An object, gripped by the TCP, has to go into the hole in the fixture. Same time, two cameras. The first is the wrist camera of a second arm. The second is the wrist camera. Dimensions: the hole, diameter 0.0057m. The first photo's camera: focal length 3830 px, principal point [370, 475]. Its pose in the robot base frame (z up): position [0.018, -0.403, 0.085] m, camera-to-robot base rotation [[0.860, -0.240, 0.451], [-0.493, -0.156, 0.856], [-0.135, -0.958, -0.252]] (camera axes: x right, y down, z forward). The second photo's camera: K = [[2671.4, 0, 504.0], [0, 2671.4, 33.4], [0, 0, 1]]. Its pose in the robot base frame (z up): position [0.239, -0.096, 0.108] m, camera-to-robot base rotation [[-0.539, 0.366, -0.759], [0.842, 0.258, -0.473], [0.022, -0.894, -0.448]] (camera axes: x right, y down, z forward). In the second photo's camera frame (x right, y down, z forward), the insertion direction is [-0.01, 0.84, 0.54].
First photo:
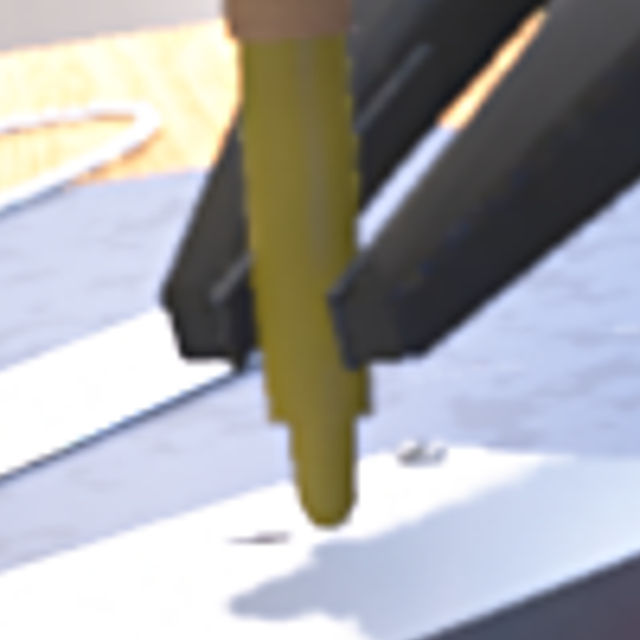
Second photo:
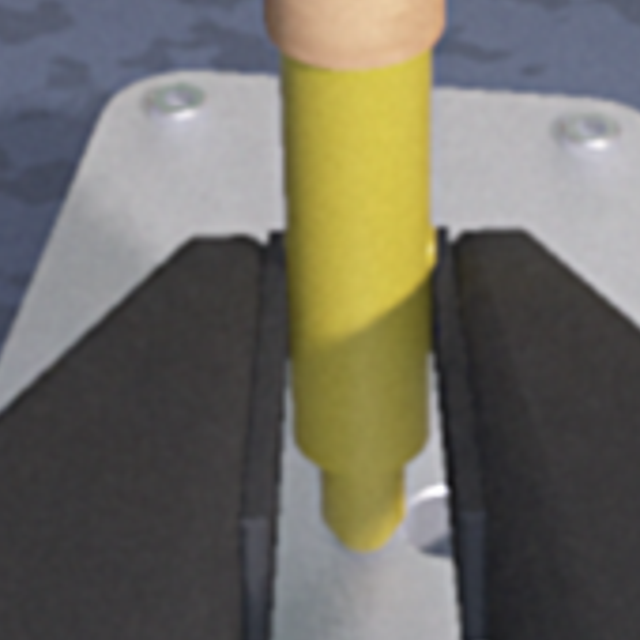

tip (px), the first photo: [330, 526]
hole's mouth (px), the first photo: [258, 539]
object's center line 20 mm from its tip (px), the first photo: [306, 247]
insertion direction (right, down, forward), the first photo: [0.08, 0.98, 0.17]
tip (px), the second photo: [363, 533]
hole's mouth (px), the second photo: [450, 522]
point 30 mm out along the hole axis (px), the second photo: [450, 94]
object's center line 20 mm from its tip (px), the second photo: [358, 256]
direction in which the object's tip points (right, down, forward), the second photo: [-0.01, 0.84, 0.54]
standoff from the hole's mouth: 0.7 mm
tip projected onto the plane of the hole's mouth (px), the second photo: [364, 542]
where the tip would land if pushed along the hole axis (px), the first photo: [331, 536]

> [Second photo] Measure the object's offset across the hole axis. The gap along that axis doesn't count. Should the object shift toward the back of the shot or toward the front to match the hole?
Toward the back

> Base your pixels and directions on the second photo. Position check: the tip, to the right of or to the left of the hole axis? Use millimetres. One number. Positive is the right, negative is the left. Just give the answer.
-5.0

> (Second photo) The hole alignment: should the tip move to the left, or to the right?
right
